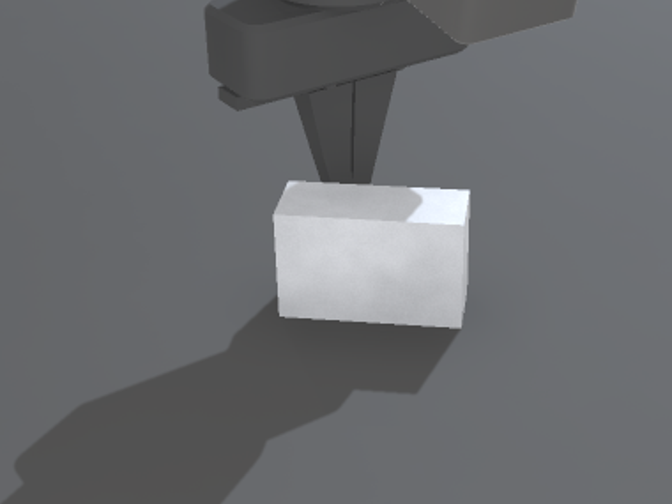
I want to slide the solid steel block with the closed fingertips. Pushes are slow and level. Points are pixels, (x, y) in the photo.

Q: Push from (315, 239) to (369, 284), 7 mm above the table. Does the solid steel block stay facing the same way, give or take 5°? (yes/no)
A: no
